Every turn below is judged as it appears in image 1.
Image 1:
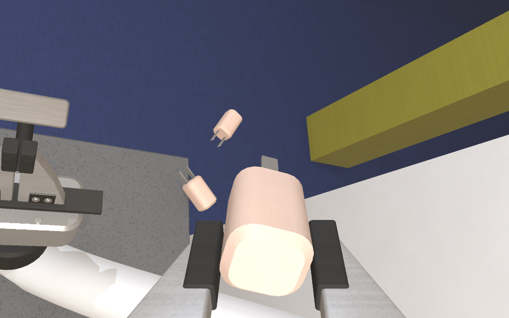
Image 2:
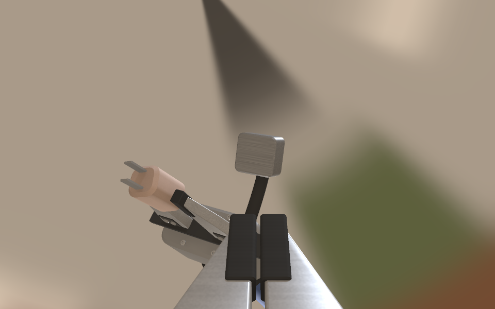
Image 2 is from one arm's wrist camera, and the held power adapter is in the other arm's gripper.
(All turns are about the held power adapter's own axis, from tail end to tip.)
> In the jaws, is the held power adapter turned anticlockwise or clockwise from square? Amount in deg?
17 degrees clockwise
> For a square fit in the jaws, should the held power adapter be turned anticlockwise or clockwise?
Anticlockwise
